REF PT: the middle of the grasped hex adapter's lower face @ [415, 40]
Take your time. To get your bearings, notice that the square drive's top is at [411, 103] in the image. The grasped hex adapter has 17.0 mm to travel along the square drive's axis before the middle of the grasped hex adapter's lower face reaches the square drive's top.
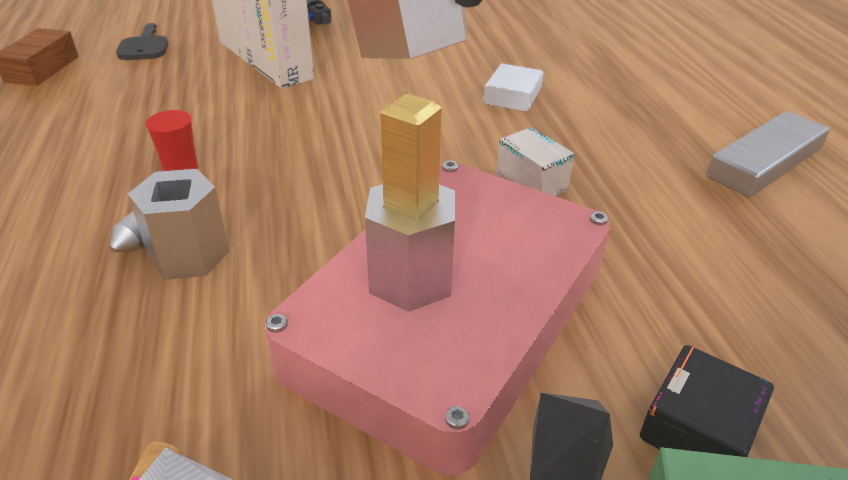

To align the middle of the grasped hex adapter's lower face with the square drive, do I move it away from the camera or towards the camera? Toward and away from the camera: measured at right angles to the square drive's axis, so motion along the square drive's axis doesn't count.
towards
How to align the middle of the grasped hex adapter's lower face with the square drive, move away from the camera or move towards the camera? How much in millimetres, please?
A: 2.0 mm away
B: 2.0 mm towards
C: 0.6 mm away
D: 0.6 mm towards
B
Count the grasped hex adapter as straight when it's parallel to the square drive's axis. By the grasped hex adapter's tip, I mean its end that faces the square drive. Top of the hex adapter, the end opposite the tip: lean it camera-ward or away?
Camera-ward
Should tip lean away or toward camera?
away
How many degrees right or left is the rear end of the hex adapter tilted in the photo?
11.4° left.
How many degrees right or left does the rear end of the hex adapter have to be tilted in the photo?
11.4° right.
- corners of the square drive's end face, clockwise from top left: [384, 105], [405, 91], [437, 100], [417, 116]
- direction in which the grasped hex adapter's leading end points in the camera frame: [0.19, 0.83, 0.53]
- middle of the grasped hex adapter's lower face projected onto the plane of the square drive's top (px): [415, 99]
